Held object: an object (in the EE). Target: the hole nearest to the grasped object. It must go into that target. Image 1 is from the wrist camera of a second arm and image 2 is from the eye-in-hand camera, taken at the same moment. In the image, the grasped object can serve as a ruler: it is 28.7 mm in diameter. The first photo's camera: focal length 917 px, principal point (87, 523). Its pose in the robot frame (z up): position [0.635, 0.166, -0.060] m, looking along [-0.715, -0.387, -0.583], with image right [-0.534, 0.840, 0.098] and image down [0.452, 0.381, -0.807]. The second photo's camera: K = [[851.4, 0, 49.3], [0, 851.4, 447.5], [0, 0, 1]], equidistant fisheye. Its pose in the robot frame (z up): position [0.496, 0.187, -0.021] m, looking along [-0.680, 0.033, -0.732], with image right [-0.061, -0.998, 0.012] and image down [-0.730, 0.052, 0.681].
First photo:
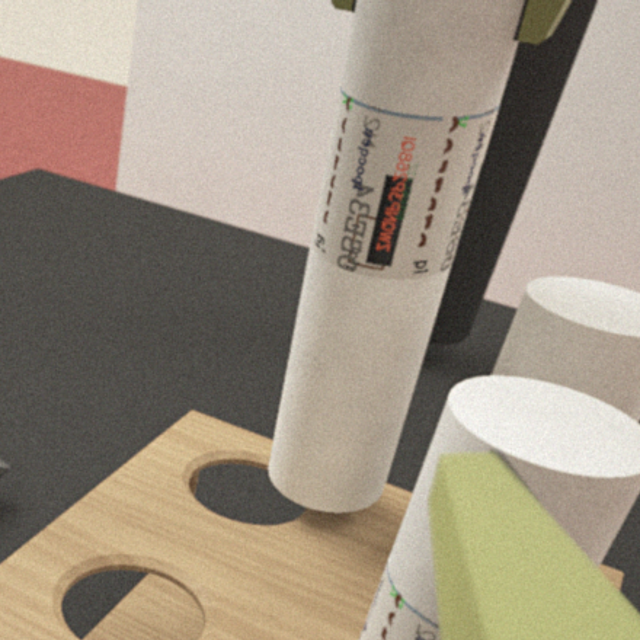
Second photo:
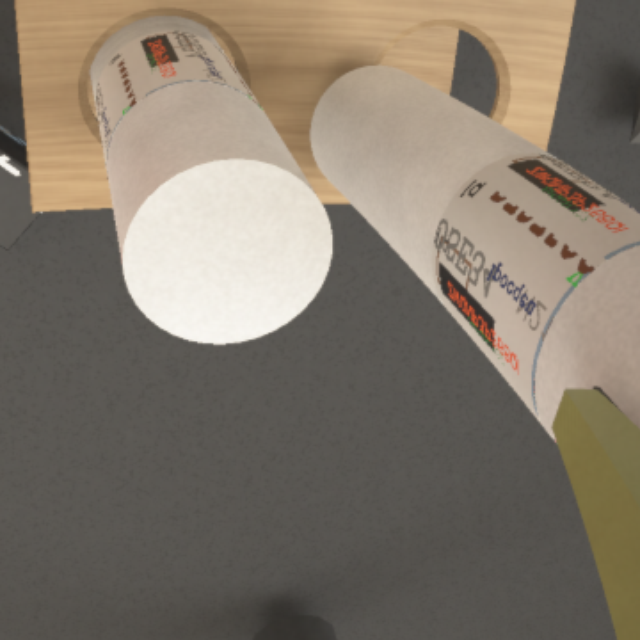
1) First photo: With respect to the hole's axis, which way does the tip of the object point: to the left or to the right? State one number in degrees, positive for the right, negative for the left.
+3
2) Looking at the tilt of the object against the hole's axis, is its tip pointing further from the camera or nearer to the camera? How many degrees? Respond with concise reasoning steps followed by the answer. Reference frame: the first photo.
If it were straight, the object would be seen about 60° from end-on
It's seen about 53° from end-on
Its rear end leans 60 - 53 = 7° nearer to the camera, so its tip points further from the camera
So: further, 7 deg
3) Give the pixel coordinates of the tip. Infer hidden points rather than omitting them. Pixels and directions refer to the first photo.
(325, 478)
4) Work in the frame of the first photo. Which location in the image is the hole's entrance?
(248, 485)
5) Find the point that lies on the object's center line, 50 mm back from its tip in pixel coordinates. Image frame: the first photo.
(368, 298)
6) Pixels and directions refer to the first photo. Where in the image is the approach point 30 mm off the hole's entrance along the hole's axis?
(273, 382)
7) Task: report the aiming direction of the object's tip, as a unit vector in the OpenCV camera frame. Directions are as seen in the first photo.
[-0.02, 0.75, 0.66]
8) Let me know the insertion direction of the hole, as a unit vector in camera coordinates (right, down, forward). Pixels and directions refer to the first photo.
[-0.10, 0.81, 0.58]
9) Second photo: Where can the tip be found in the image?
(374, 131)
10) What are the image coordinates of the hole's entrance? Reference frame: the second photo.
(440, 96)
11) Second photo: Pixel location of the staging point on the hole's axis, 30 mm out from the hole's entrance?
(501, 153)
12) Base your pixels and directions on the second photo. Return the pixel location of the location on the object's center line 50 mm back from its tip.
(484, 218)
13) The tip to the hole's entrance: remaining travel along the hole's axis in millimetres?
6.4 mm
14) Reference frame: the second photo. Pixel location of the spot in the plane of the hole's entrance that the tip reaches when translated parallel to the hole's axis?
(364, 120)
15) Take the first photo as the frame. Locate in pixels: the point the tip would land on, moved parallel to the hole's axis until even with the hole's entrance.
(318, 499)
